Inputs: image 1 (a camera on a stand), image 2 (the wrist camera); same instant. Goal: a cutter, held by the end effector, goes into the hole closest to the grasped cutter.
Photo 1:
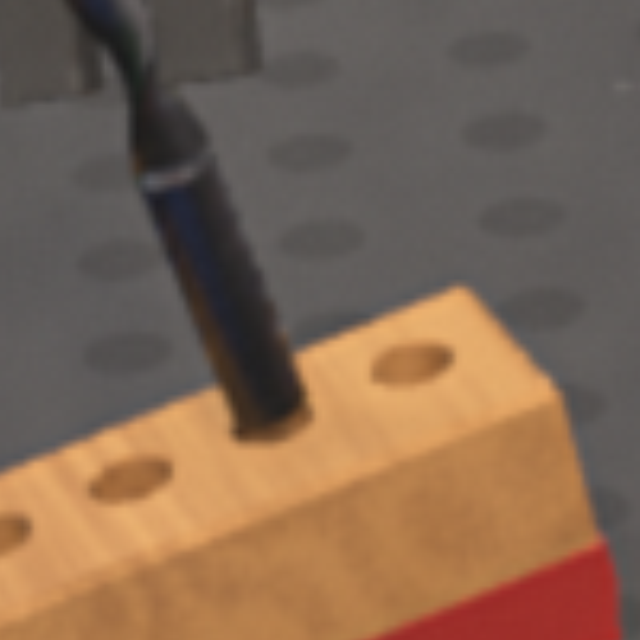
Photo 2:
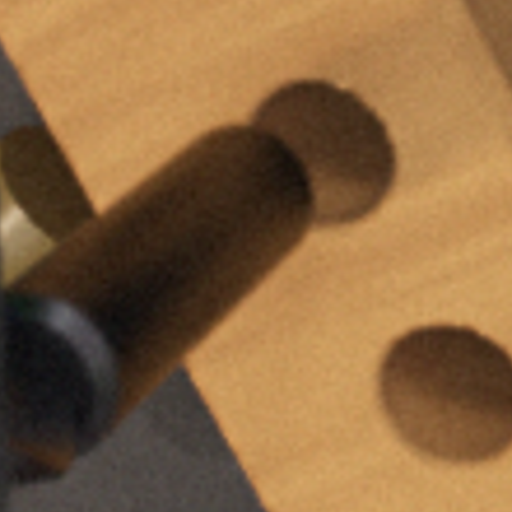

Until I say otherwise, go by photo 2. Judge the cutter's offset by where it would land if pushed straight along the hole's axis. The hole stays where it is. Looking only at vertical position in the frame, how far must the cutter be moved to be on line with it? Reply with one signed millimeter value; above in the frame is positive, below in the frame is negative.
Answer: +1.6 mm
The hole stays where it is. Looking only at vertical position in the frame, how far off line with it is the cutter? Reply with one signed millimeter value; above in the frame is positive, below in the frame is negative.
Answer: -1.6 mm
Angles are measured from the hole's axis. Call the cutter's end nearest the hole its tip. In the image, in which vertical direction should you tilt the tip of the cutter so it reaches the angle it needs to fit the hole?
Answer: Up
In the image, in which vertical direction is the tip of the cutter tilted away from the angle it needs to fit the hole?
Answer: Down
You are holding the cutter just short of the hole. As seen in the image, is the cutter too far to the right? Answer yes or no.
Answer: No
